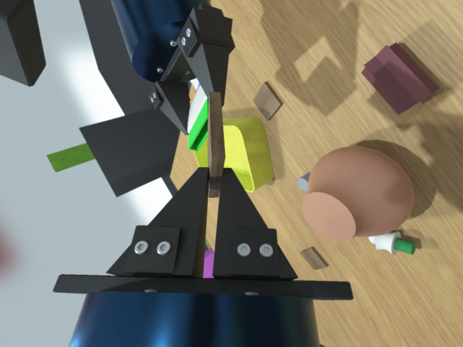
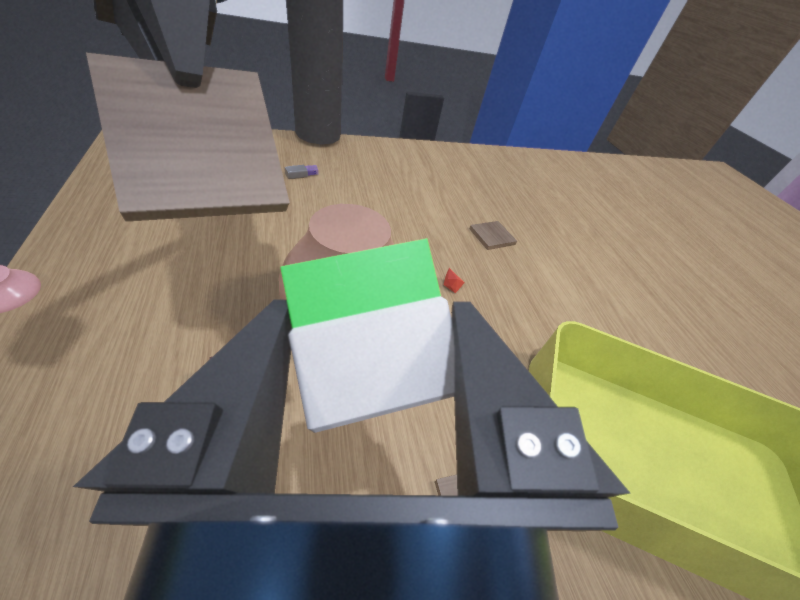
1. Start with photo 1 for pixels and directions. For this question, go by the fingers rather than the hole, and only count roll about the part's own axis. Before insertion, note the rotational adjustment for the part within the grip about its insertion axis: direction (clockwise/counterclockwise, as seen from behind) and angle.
Counterclockwise, 7°

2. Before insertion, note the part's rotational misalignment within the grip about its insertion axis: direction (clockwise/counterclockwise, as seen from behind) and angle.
Clockwise, 7°

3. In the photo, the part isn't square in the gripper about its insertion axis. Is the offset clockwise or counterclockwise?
Clockwise

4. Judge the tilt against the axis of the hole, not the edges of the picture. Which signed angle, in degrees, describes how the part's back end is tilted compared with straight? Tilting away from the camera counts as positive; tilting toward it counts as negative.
-2°

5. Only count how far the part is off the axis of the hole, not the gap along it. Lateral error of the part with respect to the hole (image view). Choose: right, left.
Right

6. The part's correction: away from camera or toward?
Away from the camera.

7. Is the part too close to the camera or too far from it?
Too close

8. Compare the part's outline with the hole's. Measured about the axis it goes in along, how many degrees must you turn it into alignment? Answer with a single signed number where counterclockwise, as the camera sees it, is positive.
-21 degrees
